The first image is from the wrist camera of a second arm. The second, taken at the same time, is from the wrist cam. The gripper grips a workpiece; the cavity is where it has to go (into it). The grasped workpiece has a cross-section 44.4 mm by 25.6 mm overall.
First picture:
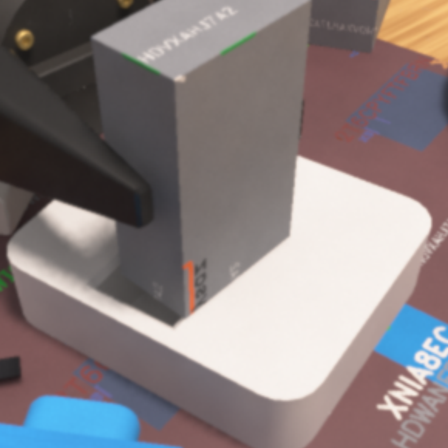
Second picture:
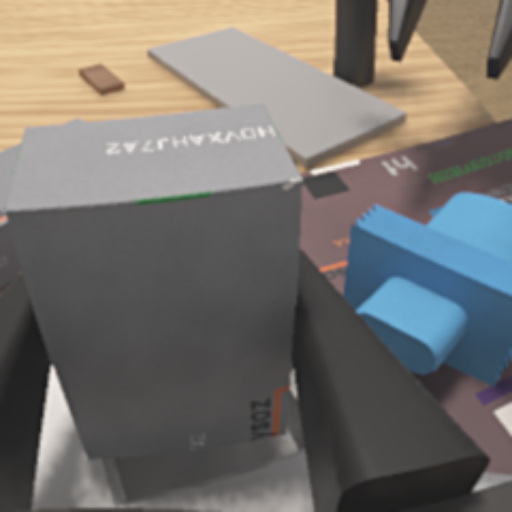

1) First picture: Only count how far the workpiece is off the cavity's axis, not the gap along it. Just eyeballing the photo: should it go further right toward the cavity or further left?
It should go further left.
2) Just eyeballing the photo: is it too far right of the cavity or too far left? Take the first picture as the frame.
It's too far right.
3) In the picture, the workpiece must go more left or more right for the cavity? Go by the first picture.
More left
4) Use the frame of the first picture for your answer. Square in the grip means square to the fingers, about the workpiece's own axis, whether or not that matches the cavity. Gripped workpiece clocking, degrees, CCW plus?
+6.7°
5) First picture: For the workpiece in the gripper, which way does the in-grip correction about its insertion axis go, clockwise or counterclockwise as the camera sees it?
clockwise
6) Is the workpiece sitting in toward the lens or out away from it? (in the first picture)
in
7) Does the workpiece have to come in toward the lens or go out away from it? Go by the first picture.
out
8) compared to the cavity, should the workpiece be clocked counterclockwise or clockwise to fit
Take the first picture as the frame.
counterclockwise
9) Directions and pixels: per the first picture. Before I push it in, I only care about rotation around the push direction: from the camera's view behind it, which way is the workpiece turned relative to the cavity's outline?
Clockwise
